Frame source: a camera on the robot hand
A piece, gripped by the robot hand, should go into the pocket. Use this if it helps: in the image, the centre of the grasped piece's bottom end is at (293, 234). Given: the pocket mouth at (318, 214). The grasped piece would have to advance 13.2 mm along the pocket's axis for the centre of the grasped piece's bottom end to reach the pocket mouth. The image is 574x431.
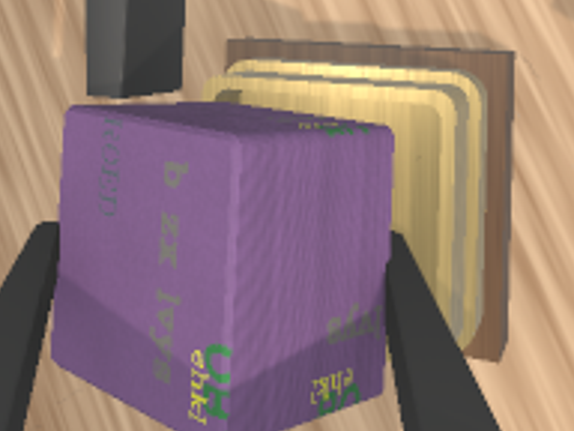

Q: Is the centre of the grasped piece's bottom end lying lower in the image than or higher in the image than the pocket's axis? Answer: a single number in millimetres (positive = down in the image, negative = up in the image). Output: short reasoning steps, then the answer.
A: Leading end at (293, 234), pocket at (318, 214)
Gap along the axis ≈ 13.2 mm
Pushed straight in, it lands at (319, 217)
Its miss has a component of 2.1 px down in the image
Scale that way ≈ 6.01 px/mm
Offset = 2.1 / 6.01 = 0.3 mm
Final answer: 0.3

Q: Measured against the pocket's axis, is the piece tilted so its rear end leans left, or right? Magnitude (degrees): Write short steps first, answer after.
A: Leading end at (293, 234)
30 mm back along its center line: (140, 260)
If it were straight, that would be at (215, 287)
The difference has a component of 85.0 px left
At about 6.98 px/mm, that's 85.0 / 6.98 = 12.2 mm
Its rear end leans asin(12.2 / 30) = 24° that way, so its leading end points right
Final answer: Left, 24°

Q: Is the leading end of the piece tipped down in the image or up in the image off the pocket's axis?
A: Down

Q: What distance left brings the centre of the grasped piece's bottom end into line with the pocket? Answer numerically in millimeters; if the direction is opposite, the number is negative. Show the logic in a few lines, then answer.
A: Leading end at (293, 234), pocket at (318, 214)
Gap along the axis ≈ 13.2 mm
Pushed straight in, it lands at (319, 217)
Its miss has a component of 1.1 px right
Scale that way ≈ 5.73 px/mm
Offset = 1.1 / 5.73 = 0.2 mm
Final answer: 0.2
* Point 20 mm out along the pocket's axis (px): (277, 242)
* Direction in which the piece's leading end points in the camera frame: [0.74, 0.07, 0.67]
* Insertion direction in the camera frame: [0.40, 0.03, 0.92]
